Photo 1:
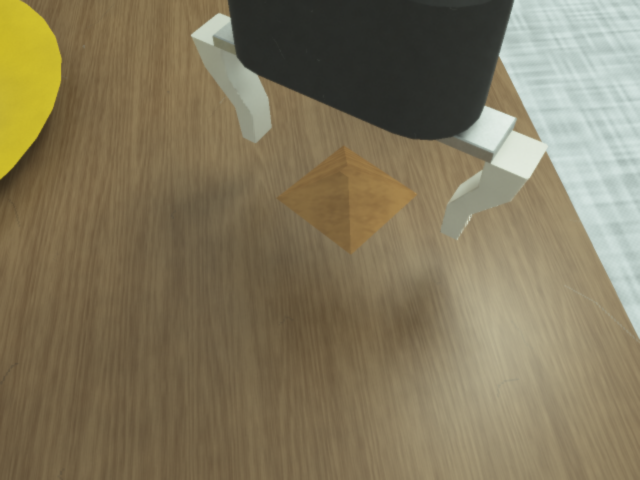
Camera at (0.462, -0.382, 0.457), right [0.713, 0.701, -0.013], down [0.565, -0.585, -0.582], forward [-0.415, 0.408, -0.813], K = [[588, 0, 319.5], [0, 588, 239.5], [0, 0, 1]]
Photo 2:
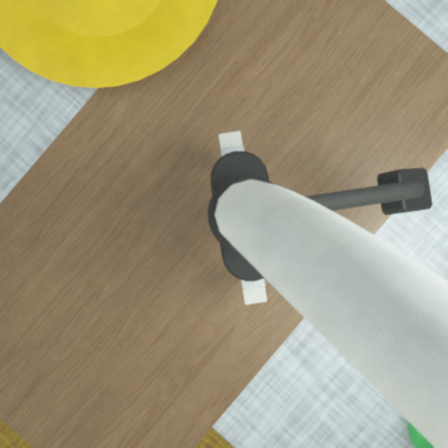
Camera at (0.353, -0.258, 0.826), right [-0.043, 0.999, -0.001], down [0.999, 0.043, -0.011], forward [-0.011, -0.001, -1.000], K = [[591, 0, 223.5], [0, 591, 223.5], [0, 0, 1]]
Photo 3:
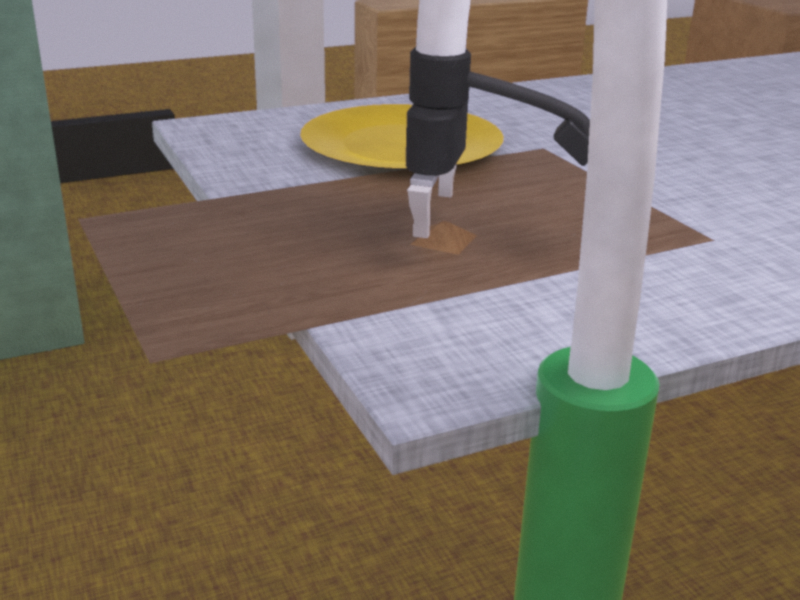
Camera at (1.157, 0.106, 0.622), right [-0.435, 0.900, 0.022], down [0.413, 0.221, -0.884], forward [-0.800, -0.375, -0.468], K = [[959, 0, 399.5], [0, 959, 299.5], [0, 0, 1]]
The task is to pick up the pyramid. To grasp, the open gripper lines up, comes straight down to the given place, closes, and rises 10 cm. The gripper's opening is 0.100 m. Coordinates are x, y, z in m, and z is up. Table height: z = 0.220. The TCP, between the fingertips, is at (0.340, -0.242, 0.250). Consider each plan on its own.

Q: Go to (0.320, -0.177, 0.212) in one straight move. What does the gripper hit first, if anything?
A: The table

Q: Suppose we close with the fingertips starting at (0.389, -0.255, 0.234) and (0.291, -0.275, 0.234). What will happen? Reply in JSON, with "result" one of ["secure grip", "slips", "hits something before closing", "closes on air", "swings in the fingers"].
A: {"result": "closes on air"}
